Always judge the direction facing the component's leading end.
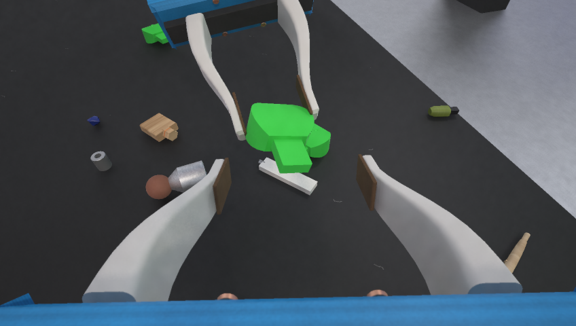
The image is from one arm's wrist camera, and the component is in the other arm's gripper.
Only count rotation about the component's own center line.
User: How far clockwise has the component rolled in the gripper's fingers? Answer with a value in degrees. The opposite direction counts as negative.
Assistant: 22
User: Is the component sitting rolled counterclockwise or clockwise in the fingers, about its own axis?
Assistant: Clockwise
